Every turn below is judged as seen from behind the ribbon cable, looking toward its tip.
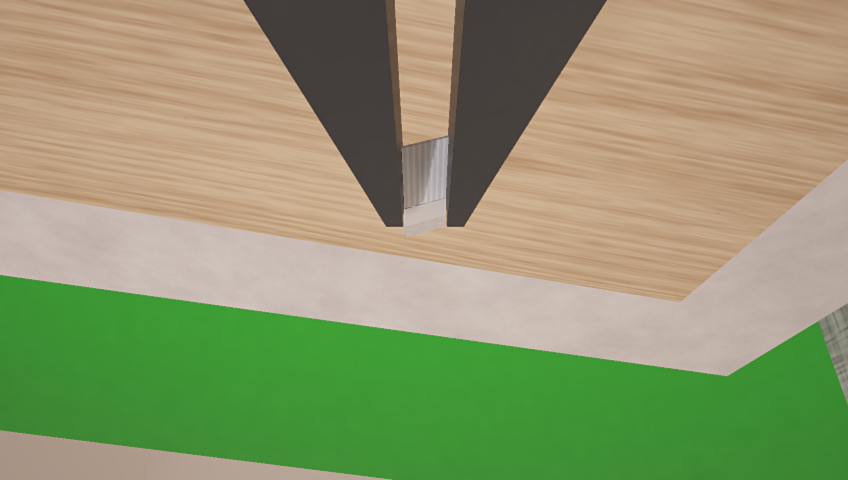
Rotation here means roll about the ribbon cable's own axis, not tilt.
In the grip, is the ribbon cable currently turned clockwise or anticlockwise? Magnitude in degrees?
20 deg anticlockwise
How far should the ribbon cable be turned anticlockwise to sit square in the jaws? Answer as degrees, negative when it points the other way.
-20
